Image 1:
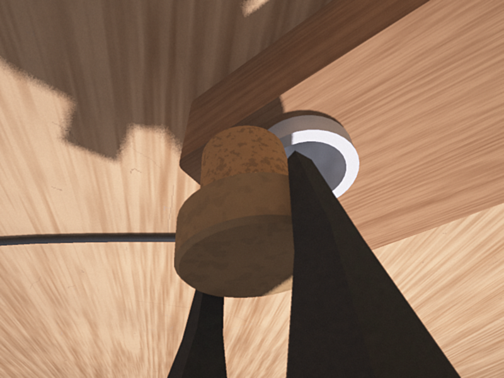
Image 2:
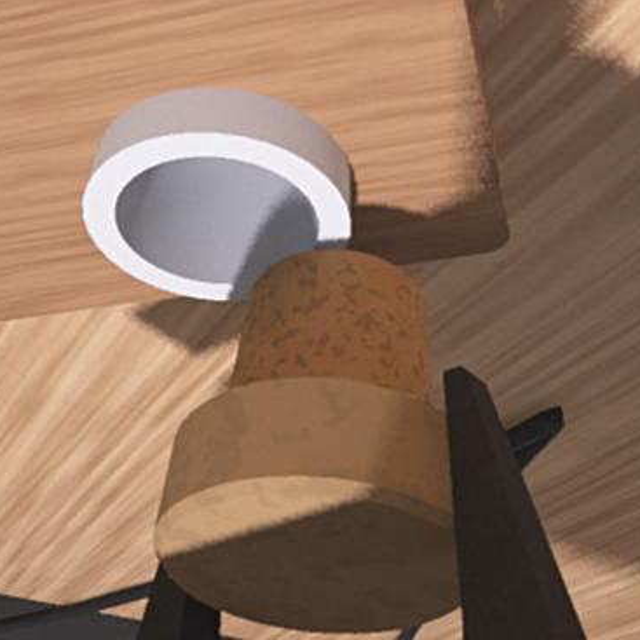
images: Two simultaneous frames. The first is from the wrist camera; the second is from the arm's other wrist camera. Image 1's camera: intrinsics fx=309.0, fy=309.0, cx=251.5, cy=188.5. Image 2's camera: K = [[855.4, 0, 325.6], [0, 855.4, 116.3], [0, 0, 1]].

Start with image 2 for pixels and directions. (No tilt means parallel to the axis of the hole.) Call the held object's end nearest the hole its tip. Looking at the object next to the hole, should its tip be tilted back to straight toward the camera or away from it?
Its tip should be tilted back toward the camera.

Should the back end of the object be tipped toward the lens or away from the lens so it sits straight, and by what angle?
Away from the lens, 5°

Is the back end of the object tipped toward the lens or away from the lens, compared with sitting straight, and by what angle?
Toward the lens, 5°

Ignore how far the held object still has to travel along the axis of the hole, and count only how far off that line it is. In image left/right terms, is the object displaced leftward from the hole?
No

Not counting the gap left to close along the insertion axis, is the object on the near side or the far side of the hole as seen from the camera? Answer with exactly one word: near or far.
far

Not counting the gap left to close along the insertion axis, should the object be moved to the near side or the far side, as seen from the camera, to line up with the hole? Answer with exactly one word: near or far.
near

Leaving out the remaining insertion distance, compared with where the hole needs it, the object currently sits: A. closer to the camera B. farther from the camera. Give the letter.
B

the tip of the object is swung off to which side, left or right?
right

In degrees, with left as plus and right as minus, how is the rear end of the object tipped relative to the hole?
+3°
